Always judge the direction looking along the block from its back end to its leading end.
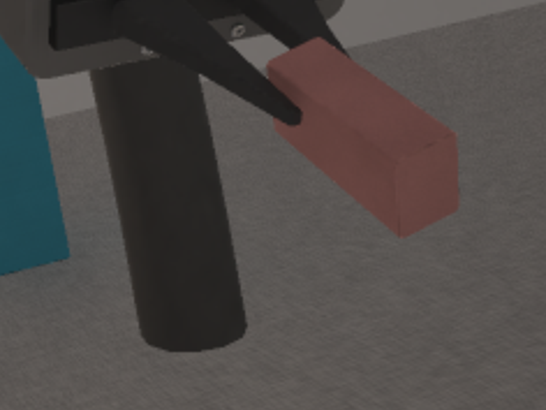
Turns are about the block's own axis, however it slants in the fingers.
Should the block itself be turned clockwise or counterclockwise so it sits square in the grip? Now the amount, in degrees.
14 degrees counterclockwise
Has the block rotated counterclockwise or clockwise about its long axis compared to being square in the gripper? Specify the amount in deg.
14 degrees clockwise
